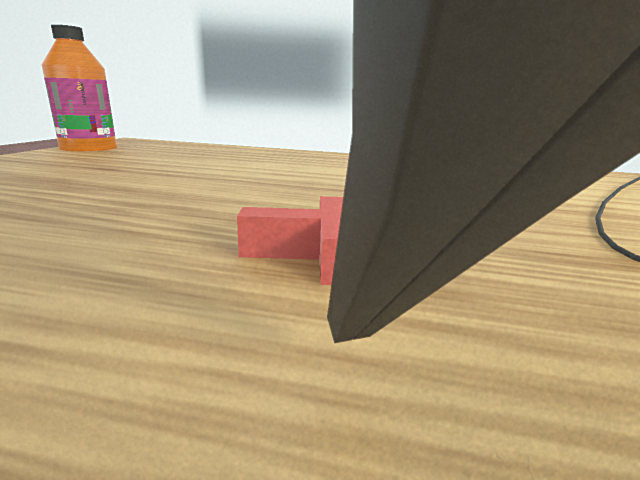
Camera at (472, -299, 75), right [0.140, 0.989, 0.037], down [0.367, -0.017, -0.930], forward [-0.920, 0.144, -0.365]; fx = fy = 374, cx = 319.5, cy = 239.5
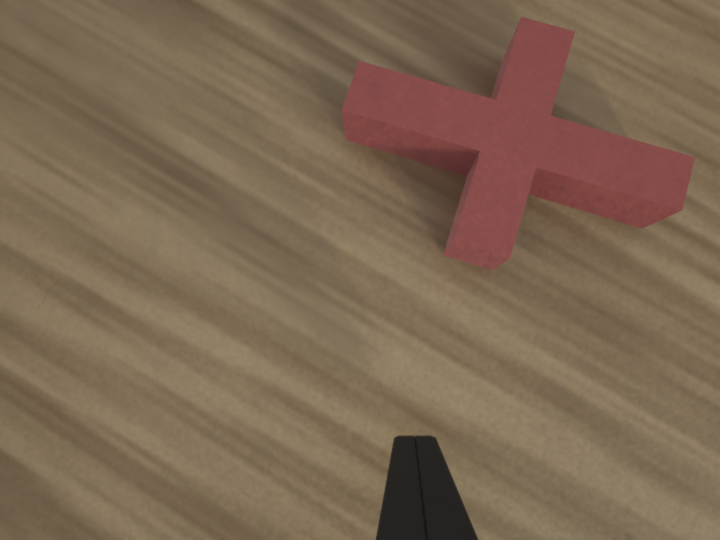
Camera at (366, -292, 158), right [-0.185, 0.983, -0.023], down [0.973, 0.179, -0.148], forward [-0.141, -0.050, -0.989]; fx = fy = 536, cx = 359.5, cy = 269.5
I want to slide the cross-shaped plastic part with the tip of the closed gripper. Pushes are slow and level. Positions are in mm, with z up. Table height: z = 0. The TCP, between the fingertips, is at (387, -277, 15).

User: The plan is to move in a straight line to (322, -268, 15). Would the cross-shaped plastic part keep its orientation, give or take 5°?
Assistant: Yes.

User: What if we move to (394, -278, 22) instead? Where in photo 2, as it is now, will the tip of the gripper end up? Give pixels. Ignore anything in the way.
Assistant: (409, 476)

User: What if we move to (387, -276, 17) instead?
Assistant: (420, 446)

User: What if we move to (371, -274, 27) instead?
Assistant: (445, 385)
